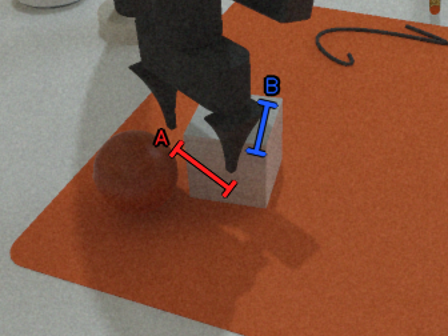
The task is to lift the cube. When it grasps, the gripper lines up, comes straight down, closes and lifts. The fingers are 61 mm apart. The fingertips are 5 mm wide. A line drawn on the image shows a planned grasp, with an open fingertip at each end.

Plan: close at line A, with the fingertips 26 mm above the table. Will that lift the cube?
No
